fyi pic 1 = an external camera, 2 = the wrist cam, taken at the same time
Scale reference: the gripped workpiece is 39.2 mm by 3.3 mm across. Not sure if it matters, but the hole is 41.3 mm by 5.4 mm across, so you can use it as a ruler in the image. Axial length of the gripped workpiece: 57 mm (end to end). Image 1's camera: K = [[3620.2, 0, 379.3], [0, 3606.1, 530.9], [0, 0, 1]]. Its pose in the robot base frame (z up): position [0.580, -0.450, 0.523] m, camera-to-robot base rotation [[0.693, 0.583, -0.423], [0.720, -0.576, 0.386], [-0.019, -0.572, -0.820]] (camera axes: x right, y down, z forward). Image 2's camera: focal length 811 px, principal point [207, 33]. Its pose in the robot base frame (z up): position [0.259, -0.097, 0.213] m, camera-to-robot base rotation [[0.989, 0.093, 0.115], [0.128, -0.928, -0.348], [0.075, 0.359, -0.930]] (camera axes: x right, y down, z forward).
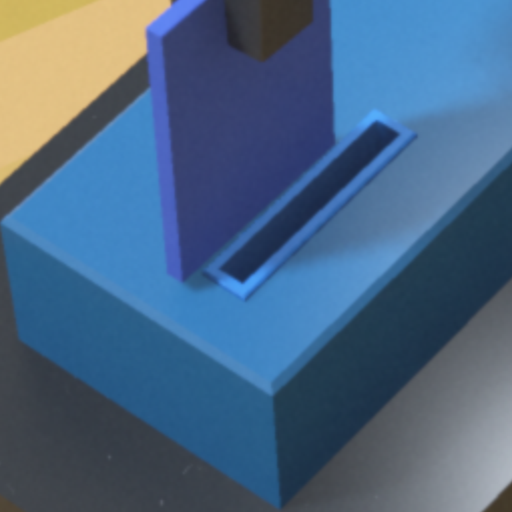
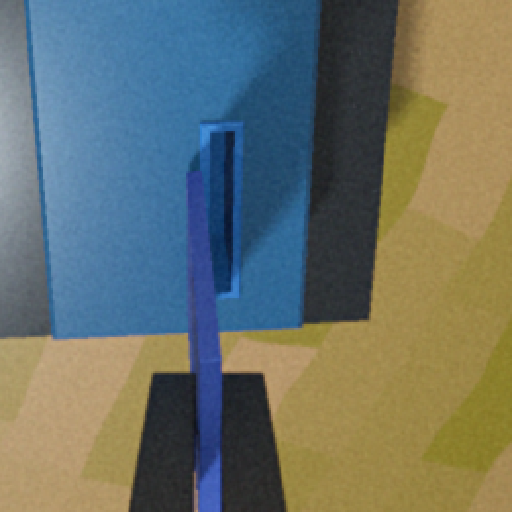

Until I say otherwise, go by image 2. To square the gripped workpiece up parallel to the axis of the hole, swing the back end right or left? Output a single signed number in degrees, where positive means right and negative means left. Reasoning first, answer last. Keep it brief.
Leading end at [194, 249]
50 mm back along its center line: [207, 428]
If it were straight, that would be at [212, 435]
The difference has a component of 4.0 px left
At about 6.15 px/mm, that's 4.0 / 6.15 = 0.7 mm
Its back end leans asin(0.7 / 50) = 1° that way, so its leading end points right
Answer: 1
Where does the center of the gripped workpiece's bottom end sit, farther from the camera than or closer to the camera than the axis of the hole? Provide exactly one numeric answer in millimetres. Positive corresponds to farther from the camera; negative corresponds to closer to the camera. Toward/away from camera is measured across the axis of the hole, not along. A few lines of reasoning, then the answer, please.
Image 2: leading end at [194, 249], hole at [221, 215]
Image 1: leading end at [252, 209], hole at [310, 200]
Let g be the gap along the axis, d the offset away from image 2's camera, and s the offset to the right in image 2
s ≈ -6.8 mm
In image 2 it looks 6.2 mm out along the axis: 0.56 g + 0.83 d + 0.03 s = 6.2
In image 1 it looks -0.9 mm out along the axis: 0.65 g - 0.62 d - 0.44 s = -0.9
Solving: g = 0.8 mm, d = 7.2 mm
Answer: 7.2
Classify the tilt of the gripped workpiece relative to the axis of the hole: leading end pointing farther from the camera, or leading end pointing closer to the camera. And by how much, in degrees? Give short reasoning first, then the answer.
If it were straight, the gripped workpiece would be seen about 36° from end-on
It's seen about 34° from end-on
Its back end leans 36 - 34 = 2° closer to the camera, so its leading end points farther from the camera
Answer: 2° farther
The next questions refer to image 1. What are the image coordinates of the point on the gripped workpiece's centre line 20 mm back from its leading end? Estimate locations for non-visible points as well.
[247, 125]
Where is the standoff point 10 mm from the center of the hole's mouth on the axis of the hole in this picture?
[308, 161]
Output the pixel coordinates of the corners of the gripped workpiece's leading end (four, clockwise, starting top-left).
[167, 274], [320, 136], [335, 145], [182, 284]
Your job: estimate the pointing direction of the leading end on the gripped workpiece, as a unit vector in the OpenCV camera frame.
[0.01, 0.60, 0.80]
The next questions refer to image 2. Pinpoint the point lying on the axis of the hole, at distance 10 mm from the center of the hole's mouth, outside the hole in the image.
[225, 243]
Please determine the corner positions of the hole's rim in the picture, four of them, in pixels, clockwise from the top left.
[209, 132], [235, 131], [232, 292], [209, 293]
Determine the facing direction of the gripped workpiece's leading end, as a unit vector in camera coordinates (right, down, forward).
[-0.06, -0.33, 0.94]
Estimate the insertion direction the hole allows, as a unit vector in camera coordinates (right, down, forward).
[-0.07, -0.36, 0.93]
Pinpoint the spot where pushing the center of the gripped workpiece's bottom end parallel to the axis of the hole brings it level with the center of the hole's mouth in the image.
[194, 247]
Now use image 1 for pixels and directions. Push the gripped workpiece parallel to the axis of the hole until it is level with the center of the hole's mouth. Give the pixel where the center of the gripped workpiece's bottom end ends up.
[252, 212]
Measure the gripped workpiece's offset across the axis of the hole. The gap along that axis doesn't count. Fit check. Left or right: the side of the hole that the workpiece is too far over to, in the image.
Left
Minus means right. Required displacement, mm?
-9.7 mm
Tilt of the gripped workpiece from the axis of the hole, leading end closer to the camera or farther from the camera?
Closer
